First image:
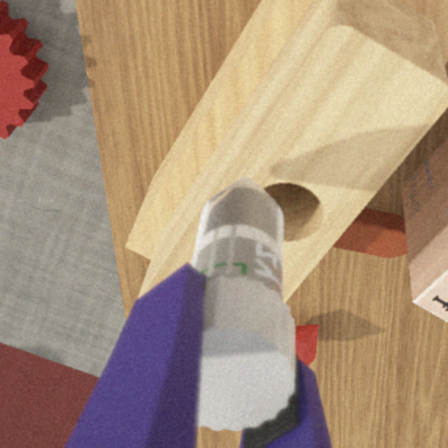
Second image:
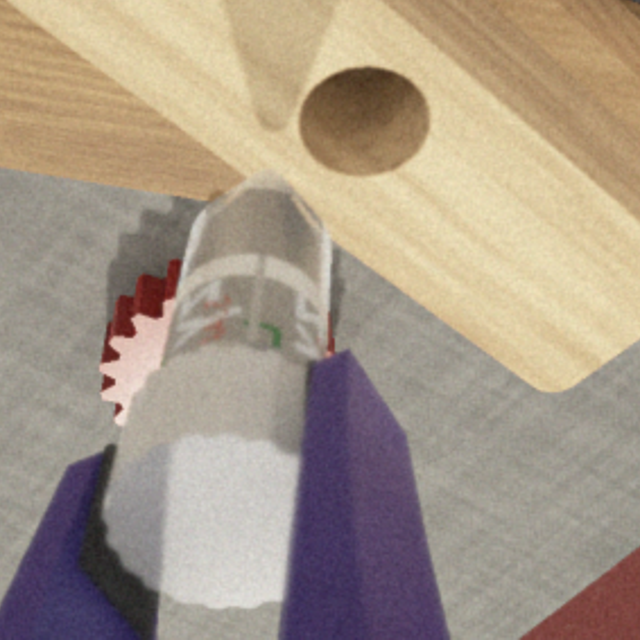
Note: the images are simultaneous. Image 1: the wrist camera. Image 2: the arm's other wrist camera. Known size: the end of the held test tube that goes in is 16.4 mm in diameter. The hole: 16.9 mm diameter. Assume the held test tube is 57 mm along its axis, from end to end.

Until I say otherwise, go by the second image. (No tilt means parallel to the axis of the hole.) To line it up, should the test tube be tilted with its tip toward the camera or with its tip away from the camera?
Tilt it 5° with its tip toward the camera.
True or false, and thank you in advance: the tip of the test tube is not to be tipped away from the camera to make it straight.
True
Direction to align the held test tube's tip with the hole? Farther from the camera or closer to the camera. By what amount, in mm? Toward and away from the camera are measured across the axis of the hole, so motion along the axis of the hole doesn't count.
closer, 5.4 mm
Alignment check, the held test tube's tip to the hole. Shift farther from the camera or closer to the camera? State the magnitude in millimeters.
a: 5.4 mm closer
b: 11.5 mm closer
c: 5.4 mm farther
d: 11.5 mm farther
a
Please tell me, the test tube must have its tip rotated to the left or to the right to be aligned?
To the left.
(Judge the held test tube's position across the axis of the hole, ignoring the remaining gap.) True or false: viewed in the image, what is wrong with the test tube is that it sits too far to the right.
False
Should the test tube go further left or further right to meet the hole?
right
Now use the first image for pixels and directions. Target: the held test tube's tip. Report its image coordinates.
(246, 184)
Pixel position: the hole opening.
(286, 212)
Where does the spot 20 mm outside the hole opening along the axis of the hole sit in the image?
(279, 271)
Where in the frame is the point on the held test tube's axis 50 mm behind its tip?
(229, 348)
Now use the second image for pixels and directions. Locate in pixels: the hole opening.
(364, 122)
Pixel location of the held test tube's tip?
(269, 182)
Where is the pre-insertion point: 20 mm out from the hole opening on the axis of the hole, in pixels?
(374, 219)
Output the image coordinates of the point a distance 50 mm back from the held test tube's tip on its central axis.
(230, 467)
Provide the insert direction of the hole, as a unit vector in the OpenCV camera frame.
[-0.04, -0.53, 0.85]
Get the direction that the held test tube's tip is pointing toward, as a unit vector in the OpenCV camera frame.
[0.02, -0.45, 0.89]
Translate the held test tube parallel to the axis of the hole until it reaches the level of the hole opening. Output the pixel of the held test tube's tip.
(269, 161)
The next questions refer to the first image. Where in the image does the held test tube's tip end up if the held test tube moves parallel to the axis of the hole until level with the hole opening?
(248, 173)
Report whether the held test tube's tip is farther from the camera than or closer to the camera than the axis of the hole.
closer
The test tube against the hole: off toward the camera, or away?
toward the camera
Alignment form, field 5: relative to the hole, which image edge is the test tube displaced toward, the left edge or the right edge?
Left edge
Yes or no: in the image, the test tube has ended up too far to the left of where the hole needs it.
Yes
